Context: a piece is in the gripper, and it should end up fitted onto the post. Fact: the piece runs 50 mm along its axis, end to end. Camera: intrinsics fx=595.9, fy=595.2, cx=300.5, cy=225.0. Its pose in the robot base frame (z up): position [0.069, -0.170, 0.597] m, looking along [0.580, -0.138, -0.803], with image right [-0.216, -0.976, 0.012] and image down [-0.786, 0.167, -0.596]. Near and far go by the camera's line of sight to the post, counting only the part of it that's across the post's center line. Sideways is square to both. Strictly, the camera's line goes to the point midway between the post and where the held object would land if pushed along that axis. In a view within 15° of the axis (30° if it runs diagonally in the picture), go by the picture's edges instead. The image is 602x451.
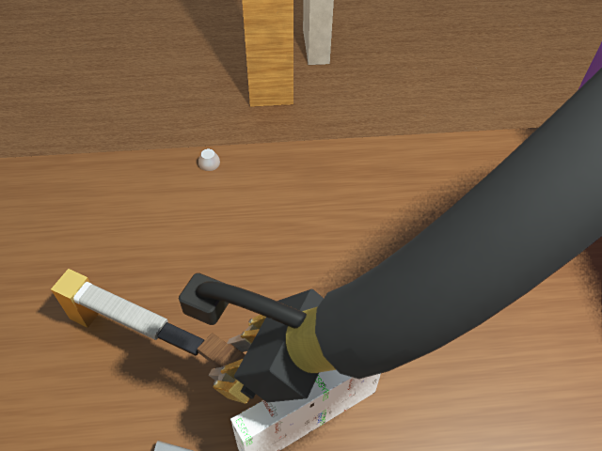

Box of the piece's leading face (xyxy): [196, 332, 213, 353]
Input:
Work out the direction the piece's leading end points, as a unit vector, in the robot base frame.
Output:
[0.77, 0.64, -0.04]
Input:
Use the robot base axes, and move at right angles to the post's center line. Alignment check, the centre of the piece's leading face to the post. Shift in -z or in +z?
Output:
-z
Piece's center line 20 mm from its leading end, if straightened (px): [223, 351]
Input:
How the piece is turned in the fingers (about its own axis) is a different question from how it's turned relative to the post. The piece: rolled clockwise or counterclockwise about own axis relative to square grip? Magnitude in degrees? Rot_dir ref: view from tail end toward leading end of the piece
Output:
0°
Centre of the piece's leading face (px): [205, 342]
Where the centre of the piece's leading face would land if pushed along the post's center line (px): [203, 341]
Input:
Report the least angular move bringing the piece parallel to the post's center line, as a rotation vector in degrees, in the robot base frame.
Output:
[2, -1, 12]
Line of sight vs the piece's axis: 66°
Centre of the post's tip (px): [201, 348]
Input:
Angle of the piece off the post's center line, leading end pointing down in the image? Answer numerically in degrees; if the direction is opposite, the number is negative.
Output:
-10
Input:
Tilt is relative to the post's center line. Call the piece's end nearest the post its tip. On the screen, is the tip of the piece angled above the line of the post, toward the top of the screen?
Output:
Yes
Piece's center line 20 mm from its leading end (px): [220, 354]
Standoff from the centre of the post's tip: 2.5 mm
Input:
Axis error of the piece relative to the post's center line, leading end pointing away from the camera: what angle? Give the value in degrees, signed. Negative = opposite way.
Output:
6
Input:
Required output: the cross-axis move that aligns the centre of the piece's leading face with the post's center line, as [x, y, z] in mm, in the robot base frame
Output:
[-4.0, 3.1, -4.8]
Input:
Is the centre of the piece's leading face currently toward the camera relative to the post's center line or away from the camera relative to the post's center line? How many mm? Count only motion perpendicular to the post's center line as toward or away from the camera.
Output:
Can't tell exactly from this view: somewhere between 13.0 mm toward and 0.0 mm. I'd look again from closer, or from another side.
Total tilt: 12°
